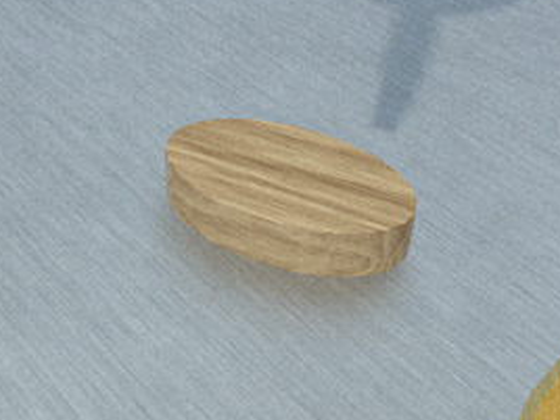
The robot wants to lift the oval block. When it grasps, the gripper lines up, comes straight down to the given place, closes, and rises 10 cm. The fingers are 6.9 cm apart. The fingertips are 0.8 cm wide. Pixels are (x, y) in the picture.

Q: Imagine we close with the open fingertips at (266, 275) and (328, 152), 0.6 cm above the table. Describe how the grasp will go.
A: It's held firmly, and lifts cleanly.
